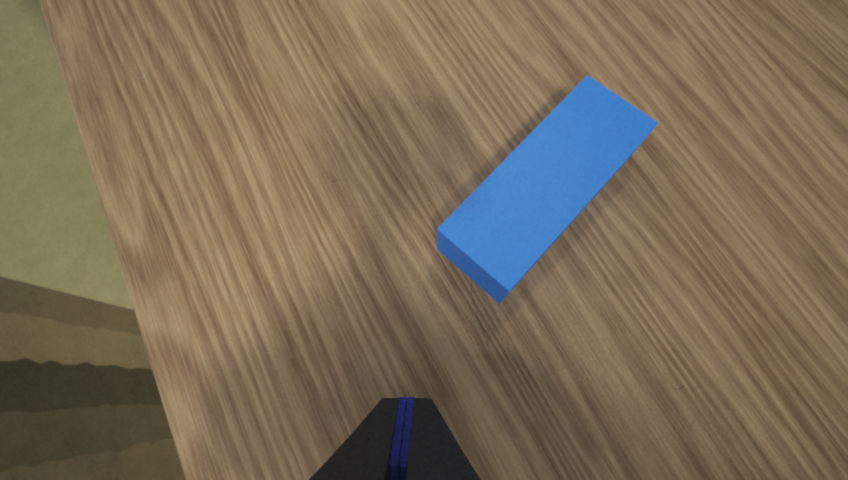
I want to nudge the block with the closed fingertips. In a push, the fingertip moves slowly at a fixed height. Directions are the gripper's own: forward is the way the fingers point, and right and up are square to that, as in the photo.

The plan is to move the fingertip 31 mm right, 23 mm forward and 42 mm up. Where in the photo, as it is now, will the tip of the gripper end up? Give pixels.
(496, 265)

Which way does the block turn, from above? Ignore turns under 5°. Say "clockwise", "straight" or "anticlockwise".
straight

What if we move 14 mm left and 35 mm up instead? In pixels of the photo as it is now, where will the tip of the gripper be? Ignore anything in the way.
(357, 305)
